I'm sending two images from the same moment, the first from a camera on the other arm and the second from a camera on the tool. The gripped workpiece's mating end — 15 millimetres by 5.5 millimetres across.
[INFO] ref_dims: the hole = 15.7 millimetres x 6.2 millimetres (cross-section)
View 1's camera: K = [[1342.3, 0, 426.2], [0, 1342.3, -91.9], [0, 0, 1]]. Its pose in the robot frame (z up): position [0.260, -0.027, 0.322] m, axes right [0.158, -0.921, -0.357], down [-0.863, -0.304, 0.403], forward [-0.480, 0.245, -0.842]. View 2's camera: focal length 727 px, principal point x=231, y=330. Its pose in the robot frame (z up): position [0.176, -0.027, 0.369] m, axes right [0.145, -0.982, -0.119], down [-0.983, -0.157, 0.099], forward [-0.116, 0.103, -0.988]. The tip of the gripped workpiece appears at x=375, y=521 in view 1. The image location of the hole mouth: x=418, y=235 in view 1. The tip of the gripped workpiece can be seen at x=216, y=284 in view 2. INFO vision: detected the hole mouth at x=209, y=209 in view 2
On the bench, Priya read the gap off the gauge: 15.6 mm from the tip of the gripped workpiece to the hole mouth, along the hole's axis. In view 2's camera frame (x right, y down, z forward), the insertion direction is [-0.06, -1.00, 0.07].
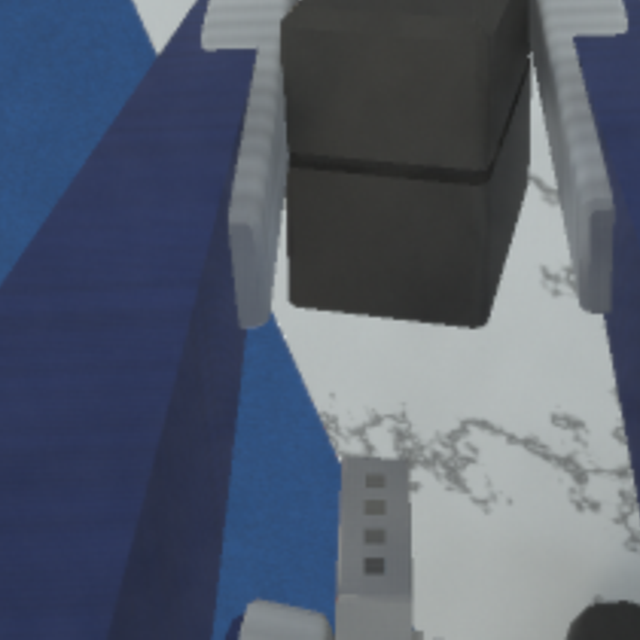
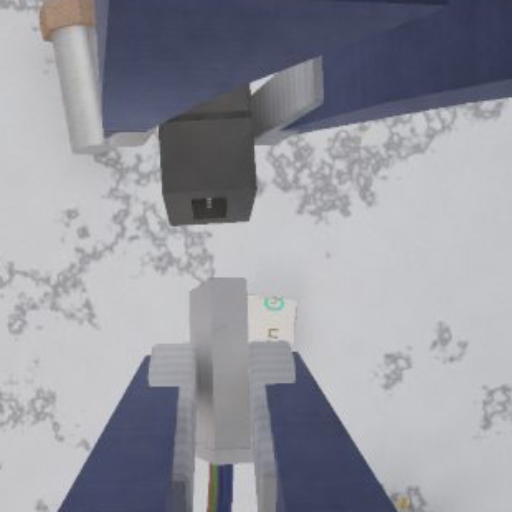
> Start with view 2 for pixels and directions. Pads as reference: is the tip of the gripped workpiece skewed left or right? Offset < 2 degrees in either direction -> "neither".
neither
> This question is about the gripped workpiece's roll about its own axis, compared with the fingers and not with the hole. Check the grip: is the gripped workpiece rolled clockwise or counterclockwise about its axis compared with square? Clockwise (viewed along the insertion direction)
clockwise
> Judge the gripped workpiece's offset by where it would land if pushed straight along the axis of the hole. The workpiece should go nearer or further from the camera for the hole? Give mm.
Further, 15.8 mm.
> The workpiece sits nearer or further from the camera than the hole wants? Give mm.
Nearer, 15.8 mm.
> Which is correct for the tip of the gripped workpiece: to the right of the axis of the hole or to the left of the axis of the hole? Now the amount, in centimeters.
right, 0.03 cm
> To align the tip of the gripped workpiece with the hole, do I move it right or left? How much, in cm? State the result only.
left, 0.03 cm
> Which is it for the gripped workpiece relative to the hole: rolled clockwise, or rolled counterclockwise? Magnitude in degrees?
clockwise, 13.7 degrees
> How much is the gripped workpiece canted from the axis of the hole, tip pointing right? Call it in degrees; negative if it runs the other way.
2.2
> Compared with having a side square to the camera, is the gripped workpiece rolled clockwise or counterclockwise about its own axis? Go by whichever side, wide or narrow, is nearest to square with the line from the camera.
clockwise
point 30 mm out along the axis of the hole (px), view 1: x=419, y=532
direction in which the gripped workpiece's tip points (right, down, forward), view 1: [0.04, -0.96, -0.28]
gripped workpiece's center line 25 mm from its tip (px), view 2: x=220, y=445
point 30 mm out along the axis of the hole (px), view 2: x=220, y=376
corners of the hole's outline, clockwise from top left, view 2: x=191, y=199, x=228, y=197, x=226, y=217, x=193, y=219
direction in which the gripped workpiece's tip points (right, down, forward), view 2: [-0.03, -1.00, 0.07]
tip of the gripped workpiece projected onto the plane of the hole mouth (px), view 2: x=209, y=185
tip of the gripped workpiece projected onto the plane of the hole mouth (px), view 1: x=373, y=342
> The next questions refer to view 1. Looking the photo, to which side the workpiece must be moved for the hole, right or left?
Right
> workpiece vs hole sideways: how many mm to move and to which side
3.6 mm, right
